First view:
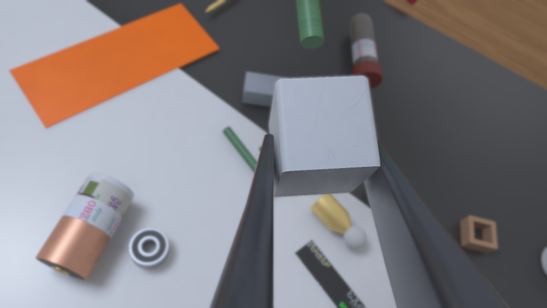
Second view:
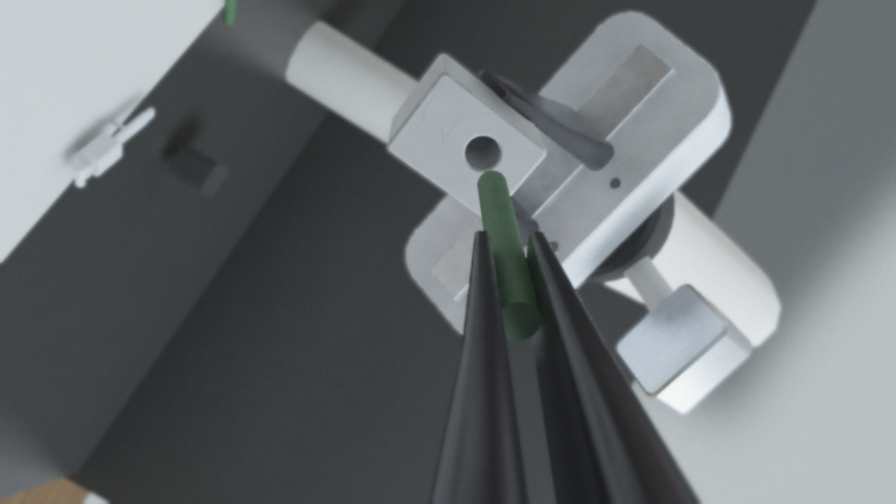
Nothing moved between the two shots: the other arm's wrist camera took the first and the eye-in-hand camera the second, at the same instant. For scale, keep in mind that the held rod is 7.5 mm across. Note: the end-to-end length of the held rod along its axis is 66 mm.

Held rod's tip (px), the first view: (312, 42)
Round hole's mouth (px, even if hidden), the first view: (320, 96)
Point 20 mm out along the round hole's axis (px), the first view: (314, 40)
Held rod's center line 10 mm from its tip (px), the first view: (309, 15)
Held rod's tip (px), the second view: (491, 184)
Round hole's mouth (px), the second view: (482, 153)
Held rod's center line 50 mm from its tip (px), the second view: (510, 276)
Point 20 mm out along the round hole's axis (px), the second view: (487, 178)
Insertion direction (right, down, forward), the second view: [-0.02, -0.44, 0.90]
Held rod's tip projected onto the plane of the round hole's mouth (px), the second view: (486, 161)
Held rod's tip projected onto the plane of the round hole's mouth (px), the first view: (318, 93)

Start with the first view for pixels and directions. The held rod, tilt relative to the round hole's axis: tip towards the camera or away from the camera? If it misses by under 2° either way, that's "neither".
neither

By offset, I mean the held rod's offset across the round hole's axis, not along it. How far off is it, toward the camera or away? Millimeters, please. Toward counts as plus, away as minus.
+2.6 mm

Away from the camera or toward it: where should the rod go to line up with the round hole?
Away from it
